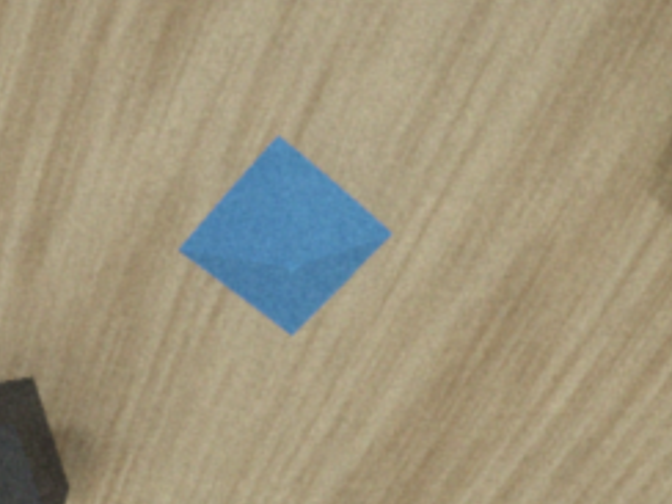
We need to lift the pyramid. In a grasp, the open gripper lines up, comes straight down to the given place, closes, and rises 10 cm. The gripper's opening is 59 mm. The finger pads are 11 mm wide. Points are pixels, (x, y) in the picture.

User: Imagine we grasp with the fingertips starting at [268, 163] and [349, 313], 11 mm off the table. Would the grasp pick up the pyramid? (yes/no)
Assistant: no
